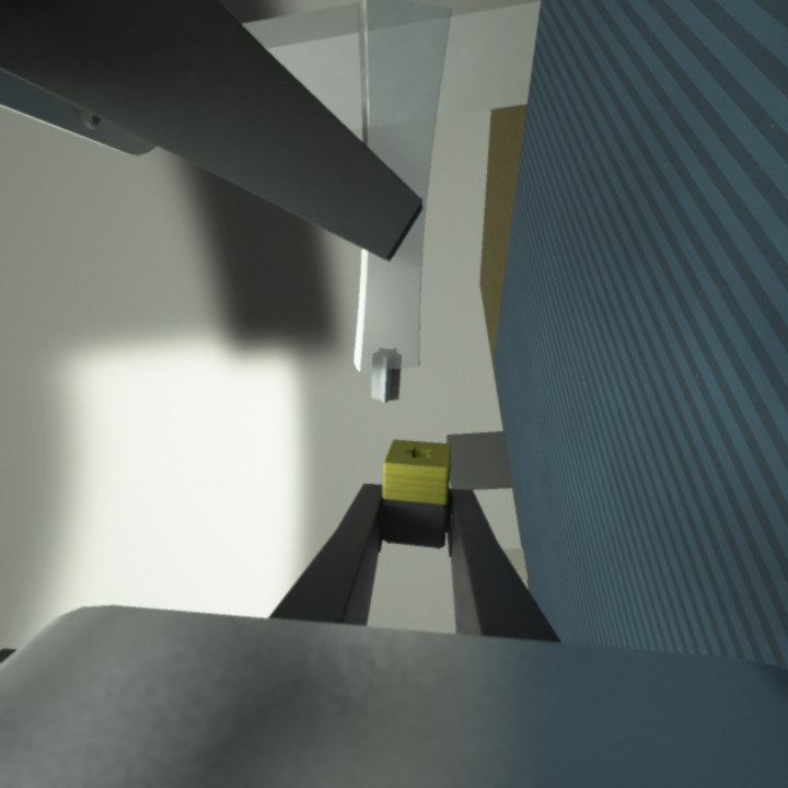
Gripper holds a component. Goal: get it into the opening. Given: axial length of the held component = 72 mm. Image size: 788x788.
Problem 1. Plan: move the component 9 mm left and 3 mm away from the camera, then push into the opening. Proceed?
No. That move goes the wrong way. Tilt the component's tail end 2° left and 12° away from the camera, pivoting on its tip. Turn it 25° clockwise, as seen from its tail end. Move the component 9 mm right and 3 mm away from the camera. Then guide it straight in.
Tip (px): (385, 397)
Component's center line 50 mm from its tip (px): (396, 163)
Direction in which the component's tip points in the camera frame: [-0.05, 0.88, 0.47]
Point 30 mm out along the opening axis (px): (423, 338)
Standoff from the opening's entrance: 16 mm
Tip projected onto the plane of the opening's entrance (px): (384, 456)
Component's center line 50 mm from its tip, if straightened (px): (388, 170)
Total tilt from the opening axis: 12°
